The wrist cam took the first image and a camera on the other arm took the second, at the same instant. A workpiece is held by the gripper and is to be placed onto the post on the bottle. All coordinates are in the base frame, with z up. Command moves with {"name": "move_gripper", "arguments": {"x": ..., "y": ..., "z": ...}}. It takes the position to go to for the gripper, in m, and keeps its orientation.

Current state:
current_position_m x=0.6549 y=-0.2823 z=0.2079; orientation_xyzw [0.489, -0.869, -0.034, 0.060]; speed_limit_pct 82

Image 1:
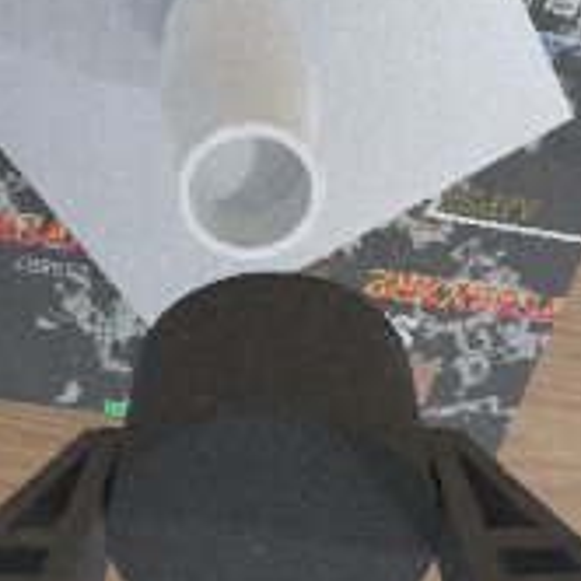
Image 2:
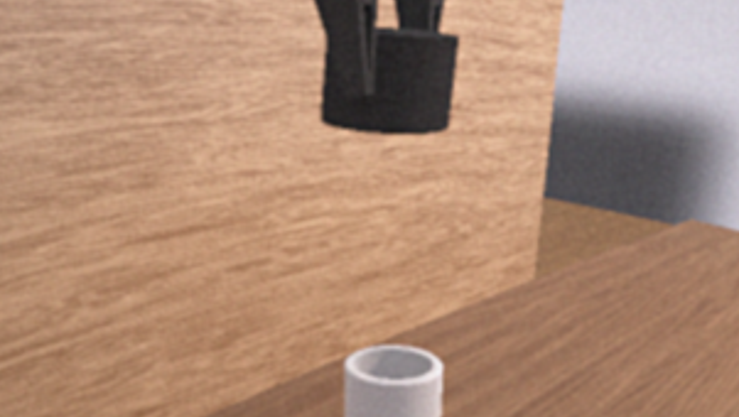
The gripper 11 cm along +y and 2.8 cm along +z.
{"name": "move_gripper", "arguments": {"x": 0.6549, "y": -0.1723, "z": 0.2359}}
